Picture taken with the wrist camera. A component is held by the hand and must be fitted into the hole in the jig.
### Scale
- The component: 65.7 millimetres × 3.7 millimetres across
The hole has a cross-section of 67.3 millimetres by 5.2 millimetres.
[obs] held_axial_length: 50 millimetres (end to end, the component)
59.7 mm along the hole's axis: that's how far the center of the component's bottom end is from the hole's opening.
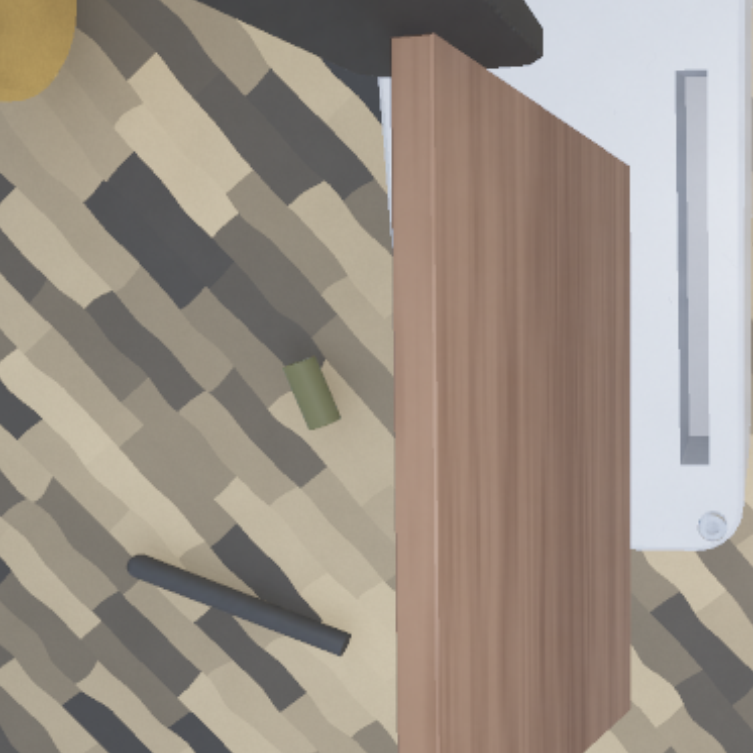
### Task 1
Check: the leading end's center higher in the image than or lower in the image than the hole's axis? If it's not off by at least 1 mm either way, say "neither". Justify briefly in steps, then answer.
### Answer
Leading end at (616,439), hole at (693,277)
Gap along the axis ≈ 59.7 mm
Pushed straight in, it lands at (666,348)
Its miss has a component of 72.0 px toward the bottom of the picture
Scale that way ≈ 5.76 px/mm
Offset = 72.0 / 5.76 = 12.5 mm
So: Lower
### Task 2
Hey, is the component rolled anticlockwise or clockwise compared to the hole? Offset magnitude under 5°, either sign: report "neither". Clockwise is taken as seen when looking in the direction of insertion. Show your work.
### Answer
Across its leading end, its midline runs from (616,167) to (617,707)
Matched to the hole, that would run from (623,167) to (610,706)
So it's rolled about 2° anticlockwise
So: neither
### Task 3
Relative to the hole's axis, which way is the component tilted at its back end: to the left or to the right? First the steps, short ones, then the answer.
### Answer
Leading end at (616,439)
30 mm back along its center line: (517,452)
If it were straight, that would be at (570,523)
The difference has a component of 53.7 px to the left
At about 10.37 px/mm, that's 53.7 / 10.37 = 5.2 mm
Its back end leans asin(5.2 / 30) = 10° that way, so its leading end points to the right
So: Left
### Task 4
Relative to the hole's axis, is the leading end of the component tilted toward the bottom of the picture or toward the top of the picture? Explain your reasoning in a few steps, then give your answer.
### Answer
Leading end at (616,439)
30 mm back along its center line: (517,452)
If it were straight, that would be at (570,523)
The difference has a component of 66.4 px toward the top of the picture
At about 10.03 px/mm, that's 66.4 / 10.03 = 6.6 mm
Its back end leans asin(6.6 / 30) = 13° that way, so its leading end points toward the bottom of the picture
So: Down
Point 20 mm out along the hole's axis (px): (682,293)
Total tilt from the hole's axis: 16°
